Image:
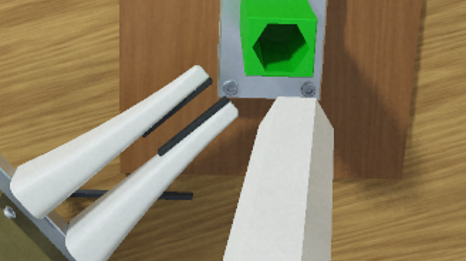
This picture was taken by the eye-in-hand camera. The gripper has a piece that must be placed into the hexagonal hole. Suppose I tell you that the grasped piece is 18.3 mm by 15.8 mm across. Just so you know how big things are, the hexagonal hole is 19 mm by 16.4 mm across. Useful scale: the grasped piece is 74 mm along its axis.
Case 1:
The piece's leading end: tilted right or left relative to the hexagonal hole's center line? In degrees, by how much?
Right, 9°
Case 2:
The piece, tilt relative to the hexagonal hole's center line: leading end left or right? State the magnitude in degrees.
Right, 9°
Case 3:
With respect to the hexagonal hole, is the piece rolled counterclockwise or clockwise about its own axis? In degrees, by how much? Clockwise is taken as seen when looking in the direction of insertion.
Counterclockwise, 2°
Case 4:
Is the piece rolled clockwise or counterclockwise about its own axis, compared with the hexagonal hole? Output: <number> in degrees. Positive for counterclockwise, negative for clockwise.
2
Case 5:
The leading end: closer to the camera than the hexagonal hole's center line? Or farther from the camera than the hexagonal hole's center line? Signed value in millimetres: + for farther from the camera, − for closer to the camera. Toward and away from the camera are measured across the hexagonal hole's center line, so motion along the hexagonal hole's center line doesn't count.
0.3
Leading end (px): (296, 127)
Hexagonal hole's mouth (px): (281, 48)
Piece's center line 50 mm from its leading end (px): (280, 235)
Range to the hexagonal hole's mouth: 24.4 cm
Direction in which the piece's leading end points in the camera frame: [0.14, -0.28, 0.95]
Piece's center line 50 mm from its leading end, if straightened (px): (325, 236)
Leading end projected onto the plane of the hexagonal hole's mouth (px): (275, 50)
